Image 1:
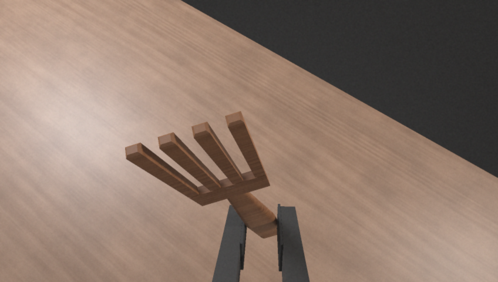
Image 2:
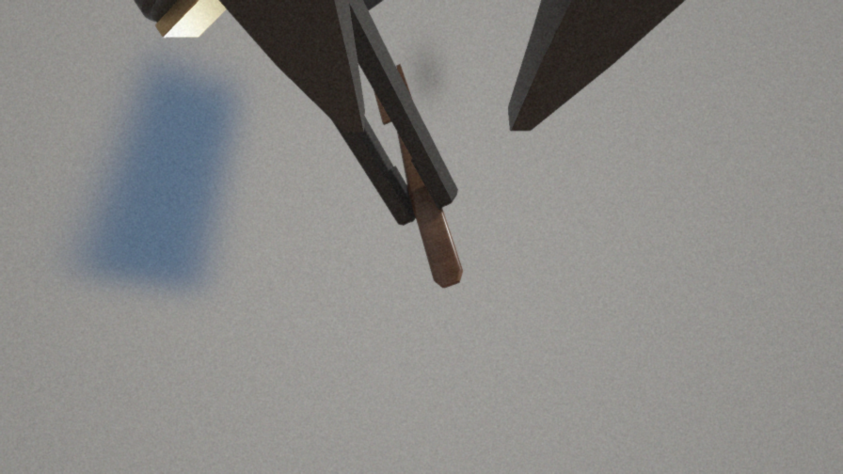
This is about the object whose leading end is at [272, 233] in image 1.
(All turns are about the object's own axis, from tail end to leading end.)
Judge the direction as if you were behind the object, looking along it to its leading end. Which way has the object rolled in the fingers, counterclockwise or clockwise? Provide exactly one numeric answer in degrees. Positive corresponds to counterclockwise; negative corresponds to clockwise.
17
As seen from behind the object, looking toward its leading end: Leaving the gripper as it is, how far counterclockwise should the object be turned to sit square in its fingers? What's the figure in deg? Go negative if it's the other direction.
-17
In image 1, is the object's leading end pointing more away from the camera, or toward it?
away
